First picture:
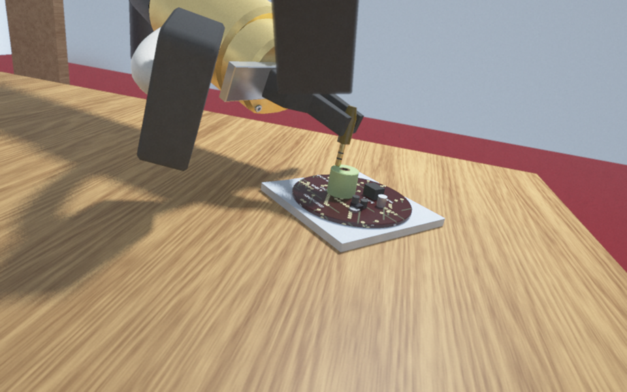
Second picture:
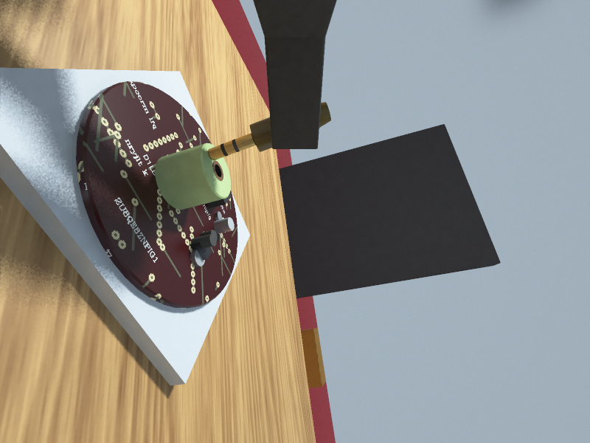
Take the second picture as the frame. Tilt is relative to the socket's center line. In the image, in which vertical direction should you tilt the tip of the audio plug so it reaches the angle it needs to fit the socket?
Up

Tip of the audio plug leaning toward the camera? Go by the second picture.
Yes

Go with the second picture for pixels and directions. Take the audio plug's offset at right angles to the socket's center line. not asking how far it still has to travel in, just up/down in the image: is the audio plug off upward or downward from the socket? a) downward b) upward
b

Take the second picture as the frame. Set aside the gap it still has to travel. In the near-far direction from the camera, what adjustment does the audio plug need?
Move it farther from the camera.

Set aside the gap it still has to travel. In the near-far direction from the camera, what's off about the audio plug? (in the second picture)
It's too near the camera.
